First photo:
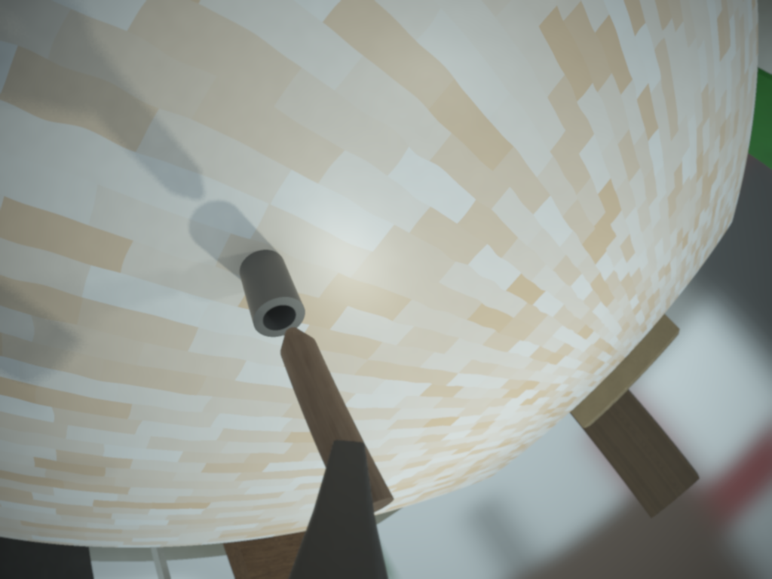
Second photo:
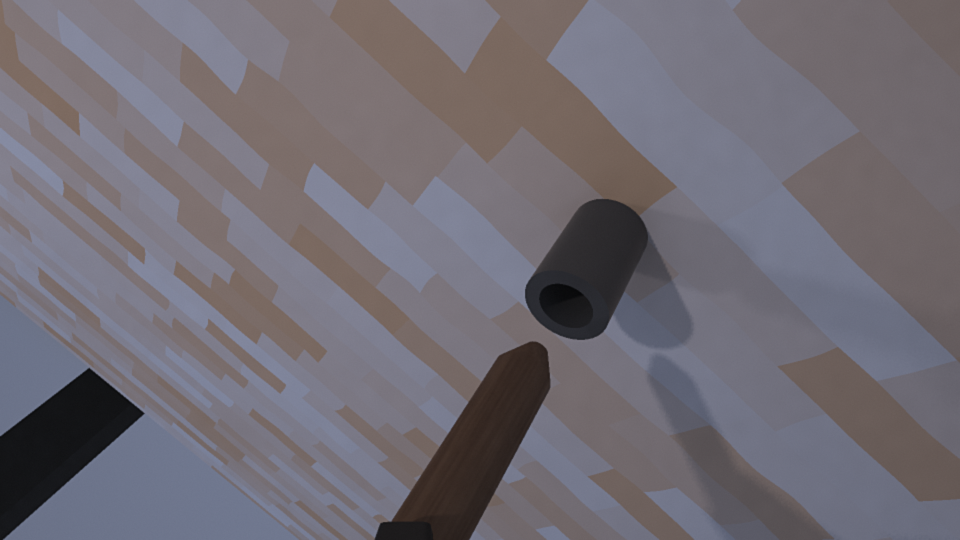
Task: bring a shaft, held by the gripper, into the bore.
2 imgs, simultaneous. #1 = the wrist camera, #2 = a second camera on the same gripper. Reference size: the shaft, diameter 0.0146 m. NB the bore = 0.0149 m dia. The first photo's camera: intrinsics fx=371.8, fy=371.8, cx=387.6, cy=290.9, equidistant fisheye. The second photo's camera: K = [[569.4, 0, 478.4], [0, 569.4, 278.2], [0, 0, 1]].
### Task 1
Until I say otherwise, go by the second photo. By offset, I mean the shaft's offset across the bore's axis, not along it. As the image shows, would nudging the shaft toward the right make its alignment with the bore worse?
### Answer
No
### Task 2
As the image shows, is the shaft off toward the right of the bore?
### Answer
No
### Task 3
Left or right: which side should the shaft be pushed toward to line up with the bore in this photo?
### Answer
right
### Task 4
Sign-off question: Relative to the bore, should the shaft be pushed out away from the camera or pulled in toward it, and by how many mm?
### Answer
In toward the camera, 4.7 mm
